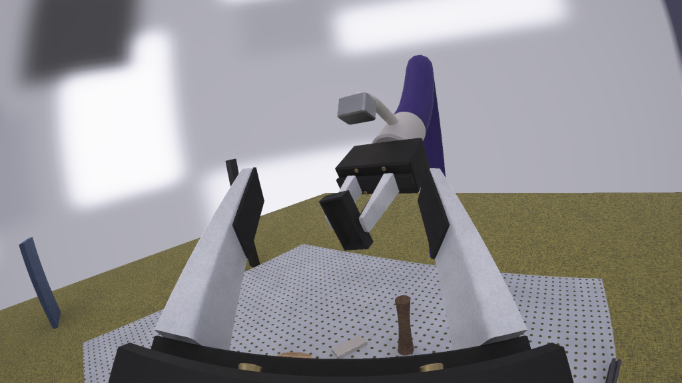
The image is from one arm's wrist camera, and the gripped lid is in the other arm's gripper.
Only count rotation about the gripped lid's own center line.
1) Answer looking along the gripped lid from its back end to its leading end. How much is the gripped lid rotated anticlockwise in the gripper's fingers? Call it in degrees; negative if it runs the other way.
-10

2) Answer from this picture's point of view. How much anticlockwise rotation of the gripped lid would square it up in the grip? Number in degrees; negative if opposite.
-10

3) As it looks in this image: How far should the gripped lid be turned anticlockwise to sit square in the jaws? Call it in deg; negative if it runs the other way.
-10

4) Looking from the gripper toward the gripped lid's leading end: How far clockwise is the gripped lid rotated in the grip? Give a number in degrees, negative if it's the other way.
10
